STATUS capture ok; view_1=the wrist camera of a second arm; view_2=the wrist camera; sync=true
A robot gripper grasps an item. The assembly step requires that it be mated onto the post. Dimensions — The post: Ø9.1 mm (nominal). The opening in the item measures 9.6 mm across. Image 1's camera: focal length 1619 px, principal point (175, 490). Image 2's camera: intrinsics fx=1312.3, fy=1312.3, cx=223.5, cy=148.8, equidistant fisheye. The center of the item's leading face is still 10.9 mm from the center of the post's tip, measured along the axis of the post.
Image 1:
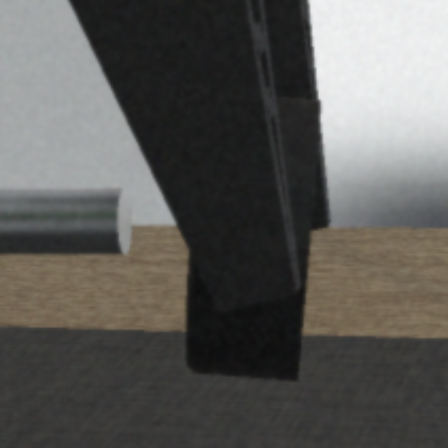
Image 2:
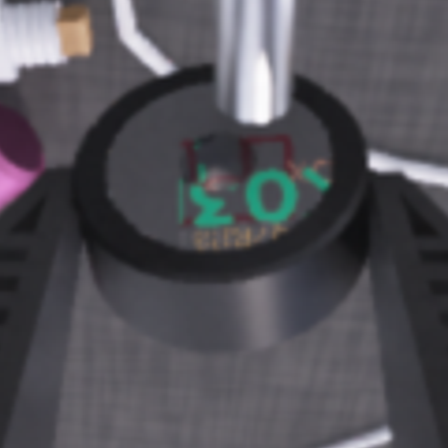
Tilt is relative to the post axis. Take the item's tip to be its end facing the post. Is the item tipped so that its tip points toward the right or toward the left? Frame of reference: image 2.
Its tip points toward the left.
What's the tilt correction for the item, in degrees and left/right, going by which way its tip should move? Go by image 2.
5.1° right
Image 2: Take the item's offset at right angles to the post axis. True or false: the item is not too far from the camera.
False
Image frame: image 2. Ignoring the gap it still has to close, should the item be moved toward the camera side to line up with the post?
Yes
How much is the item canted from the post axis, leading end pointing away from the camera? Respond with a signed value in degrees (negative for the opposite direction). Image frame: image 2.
-5.6
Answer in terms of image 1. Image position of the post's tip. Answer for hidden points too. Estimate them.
(124, 221)
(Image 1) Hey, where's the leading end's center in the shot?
(198, 234)
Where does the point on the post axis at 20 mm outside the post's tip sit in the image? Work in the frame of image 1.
(269, 220)
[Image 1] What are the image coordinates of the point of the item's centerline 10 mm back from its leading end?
(273, 239)
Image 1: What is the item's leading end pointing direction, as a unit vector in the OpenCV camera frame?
[-0.99, -0.08, 0.06]
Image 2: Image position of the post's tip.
(253, 97)
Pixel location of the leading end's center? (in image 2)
(218, 160)
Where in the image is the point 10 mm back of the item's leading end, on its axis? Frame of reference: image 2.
(225, 212)
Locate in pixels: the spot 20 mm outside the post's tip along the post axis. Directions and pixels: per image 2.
(250, 219)
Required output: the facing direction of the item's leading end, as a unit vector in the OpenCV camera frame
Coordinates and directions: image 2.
[-0.09, -0.68, -0.72]
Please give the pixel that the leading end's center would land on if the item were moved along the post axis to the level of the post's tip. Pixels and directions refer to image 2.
(218, 91)
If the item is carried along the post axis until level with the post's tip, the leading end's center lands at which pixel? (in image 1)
(119, 234)
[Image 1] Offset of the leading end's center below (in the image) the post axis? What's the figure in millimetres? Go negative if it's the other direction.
1.8
